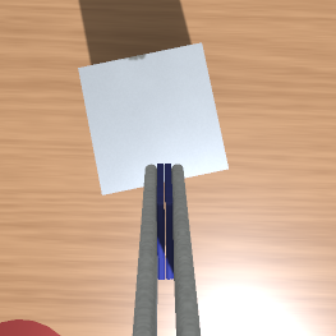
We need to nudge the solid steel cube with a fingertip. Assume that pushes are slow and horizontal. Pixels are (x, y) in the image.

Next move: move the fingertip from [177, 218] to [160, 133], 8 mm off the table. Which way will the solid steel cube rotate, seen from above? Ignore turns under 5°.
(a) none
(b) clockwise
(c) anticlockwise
a

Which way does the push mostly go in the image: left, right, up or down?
up
